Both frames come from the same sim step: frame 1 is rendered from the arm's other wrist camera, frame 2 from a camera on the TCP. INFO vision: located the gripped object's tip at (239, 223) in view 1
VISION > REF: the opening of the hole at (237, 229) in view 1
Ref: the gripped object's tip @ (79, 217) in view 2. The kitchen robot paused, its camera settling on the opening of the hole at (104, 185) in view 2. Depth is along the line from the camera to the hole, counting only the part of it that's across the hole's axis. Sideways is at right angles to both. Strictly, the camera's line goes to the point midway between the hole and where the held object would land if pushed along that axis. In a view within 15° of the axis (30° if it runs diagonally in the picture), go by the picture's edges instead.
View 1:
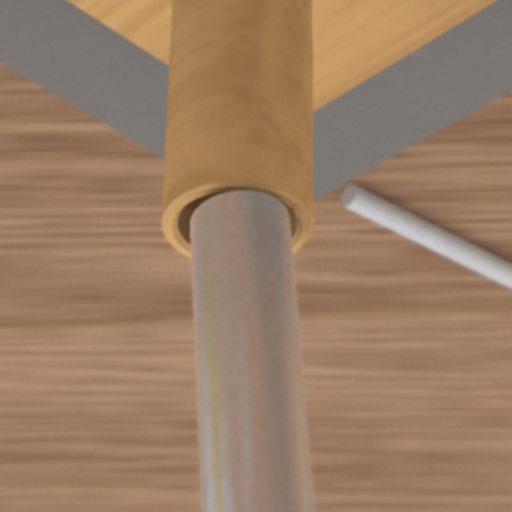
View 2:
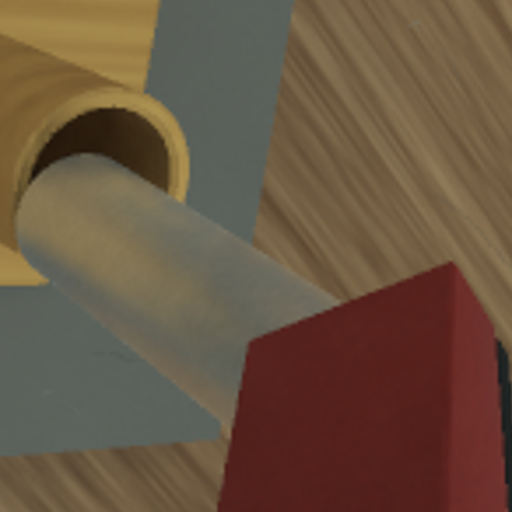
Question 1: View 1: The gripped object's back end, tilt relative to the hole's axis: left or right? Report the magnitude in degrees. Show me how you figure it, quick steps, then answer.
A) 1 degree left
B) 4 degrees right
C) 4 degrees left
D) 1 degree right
Tip at (239, 223)
30 mm back along its center line: (254, 456)
If it were straight, that would be at (234, 467)
The difference has a component of 19.4 px right
At about 9.81 px/mm, that's 19.4 / 9.81 = 2.0 mm
Its back end leans asin(2.0 / 30) = 4° that way, so its tip points left
Answer: B

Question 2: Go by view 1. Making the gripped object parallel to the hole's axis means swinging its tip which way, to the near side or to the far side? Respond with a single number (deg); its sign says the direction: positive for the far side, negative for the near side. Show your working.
Tip at (239, 223)
30 mm back along its center line: (254, 456)
If it were straight, that would be at (234, 467)
The difference has a component of 10.2 px to the near side
At about 4.18 px/mm, that's 10.2 / 4.18 = 2.4 mm
Its back end leans asin(2.4 / 30) = 5° that way, so its tip points to the far side
Answer: -5

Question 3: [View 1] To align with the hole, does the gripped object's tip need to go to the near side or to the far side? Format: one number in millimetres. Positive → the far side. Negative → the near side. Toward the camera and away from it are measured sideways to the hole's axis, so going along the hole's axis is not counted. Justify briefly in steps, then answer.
View 1: tip at (239, 223), hole at (237, 229)
View 2: tip at (79, 217), hole at (104, 185)
Let g be the gap along the axis, d the offset away from view 1's camera, and s the offset to the right in view 1
s ≈ 0.3 mm
In view 1 it looks -0.6 mm out along the axis: 0.83 g + 0.56 d = -0.6
In view 2 it looks 3.3 mm across the axis (down is positive): -0.92 d - 0.4 s = 3.3
Solving: g = 1.8 mm, d = -3.7 mm
Answer: +3.7
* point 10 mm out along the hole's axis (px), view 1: (235, 304)
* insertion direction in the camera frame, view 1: [0.04, -0.90, 0.43]
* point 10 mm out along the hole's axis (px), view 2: (160, 213)
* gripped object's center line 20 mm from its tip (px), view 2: (173, 284)
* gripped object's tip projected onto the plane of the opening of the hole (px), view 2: (69, 212)
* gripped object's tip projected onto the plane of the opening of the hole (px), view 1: (240, 209)
